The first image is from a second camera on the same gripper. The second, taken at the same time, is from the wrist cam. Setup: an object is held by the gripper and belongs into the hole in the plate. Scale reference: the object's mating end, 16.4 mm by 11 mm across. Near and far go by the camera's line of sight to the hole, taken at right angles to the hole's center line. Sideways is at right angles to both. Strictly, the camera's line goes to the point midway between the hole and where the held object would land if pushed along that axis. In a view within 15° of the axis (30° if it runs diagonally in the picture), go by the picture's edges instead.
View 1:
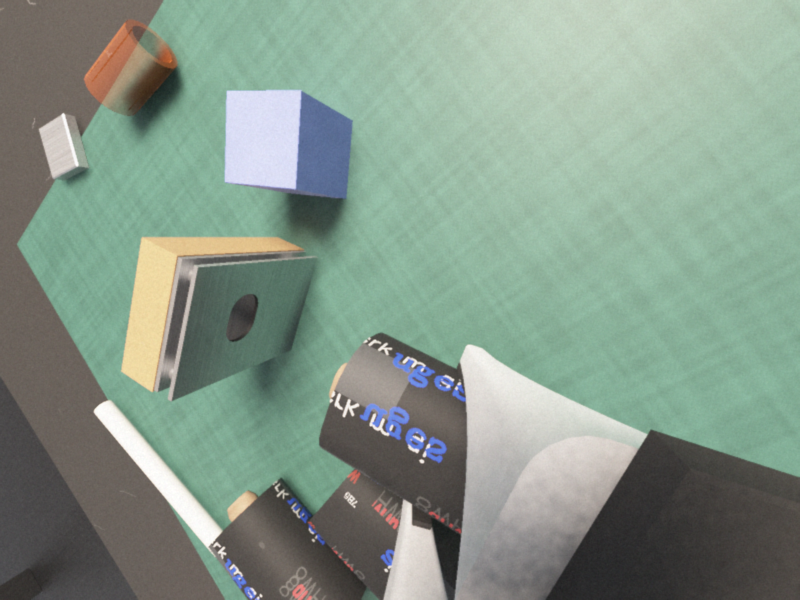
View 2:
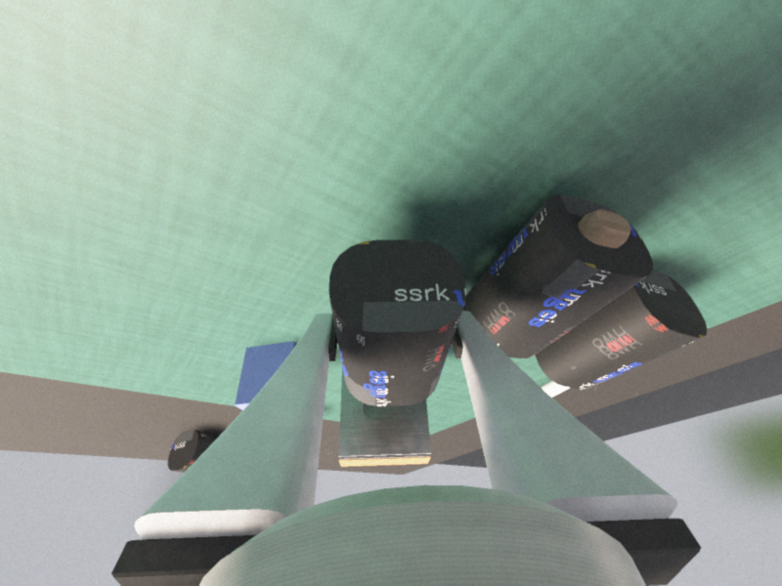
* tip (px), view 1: (338, 380)
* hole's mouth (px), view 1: (242, 317)
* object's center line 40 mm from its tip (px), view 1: (449, 441)
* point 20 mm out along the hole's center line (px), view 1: (287, 342)
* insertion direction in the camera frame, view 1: [-0.87, -0.40, 0.28]
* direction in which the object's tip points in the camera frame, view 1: [-0.87, -0.40, 0.28]
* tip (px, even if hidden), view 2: (391, 372)
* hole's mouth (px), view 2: (380, 407)
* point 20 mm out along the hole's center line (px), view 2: (380, 394)
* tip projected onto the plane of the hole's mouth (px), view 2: (389, 403)
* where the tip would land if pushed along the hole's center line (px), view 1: (244, 328)

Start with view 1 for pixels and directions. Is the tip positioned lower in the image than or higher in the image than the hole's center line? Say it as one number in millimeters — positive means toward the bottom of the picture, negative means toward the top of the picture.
+2.9

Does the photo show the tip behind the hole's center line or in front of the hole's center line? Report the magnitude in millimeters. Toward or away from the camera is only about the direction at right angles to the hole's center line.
behind, 4.0 mm

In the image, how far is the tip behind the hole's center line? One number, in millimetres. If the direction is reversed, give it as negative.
+4.0

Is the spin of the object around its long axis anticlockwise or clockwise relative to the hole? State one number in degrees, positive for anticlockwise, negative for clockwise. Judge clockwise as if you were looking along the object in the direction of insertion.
0
